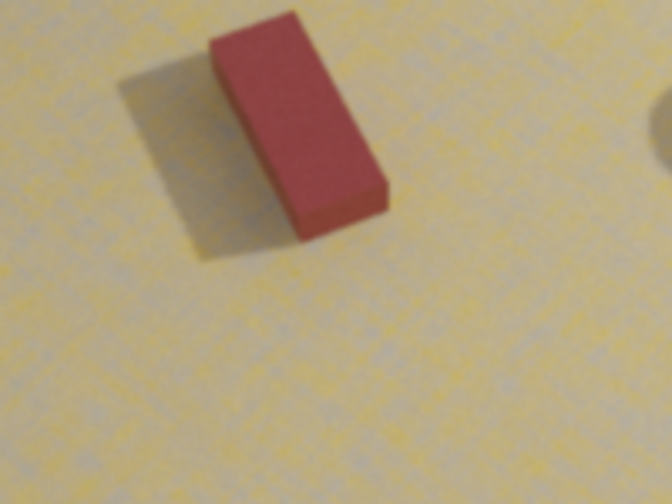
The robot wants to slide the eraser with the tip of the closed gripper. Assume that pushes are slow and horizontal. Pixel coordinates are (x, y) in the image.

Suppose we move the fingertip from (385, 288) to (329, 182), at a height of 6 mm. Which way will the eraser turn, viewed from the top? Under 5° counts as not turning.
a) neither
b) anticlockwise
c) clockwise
a
